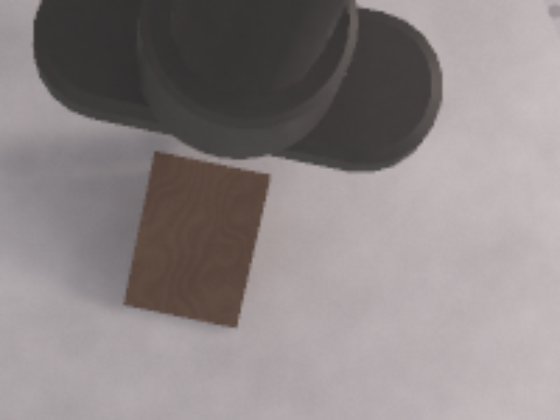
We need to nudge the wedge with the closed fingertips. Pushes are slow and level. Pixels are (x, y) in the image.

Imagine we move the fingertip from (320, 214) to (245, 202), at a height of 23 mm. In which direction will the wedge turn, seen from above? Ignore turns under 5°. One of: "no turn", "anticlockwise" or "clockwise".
anticlockwise
